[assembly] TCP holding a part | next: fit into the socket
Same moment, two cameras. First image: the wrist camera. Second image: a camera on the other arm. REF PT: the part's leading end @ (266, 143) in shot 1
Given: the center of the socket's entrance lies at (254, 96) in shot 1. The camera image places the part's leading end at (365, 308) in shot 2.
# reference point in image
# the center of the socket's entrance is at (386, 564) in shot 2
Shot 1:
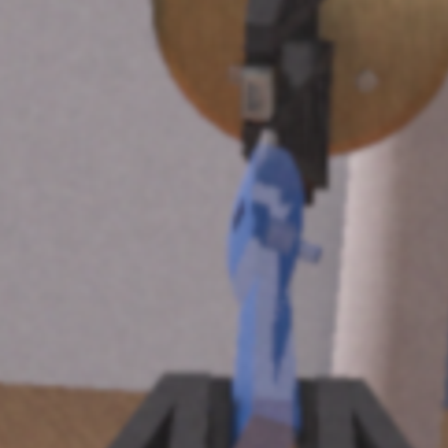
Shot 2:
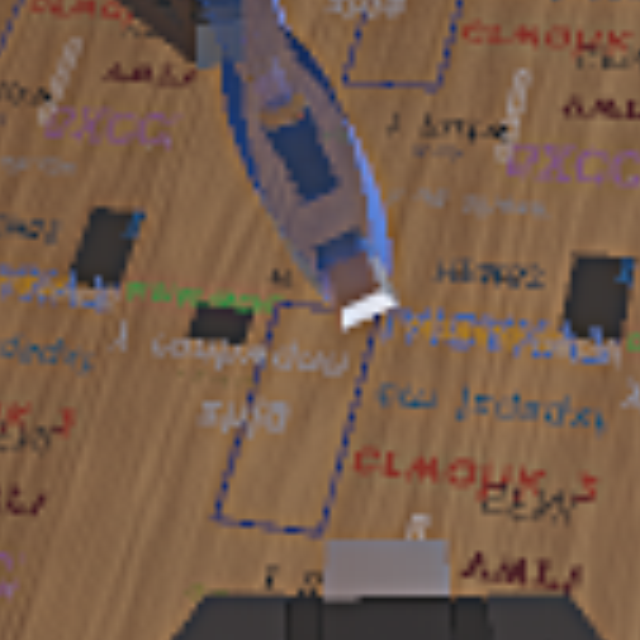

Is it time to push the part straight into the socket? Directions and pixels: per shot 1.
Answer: Not yet. Swing the part's tail end 6° left and 15° up in the image, pivoting on its tip. Twist it 21° counterclockwise, as seen from its tail end. Move the part 4.7 mm left and 1.5 mm up in the image. Then push it straight in.
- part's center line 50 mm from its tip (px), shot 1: (264, 368)
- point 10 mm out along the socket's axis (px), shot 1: (246, 110)
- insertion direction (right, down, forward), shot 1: [0.16, -0.14, 0.98]
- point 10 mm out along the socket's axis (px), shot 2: (385, 471)
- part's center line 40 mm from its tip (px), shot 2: (254, 38)
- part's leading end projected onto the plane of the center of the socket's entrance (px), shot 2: (363, 505)
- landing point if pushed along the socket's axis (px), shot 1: (282, 106)
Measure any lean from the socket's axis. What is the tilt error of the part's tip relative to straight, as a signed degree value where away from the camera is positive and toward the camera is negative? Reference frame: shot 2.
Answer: +7°
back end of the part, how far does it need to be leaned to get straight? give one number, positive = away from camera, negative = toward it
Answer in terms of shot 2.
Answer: +7°
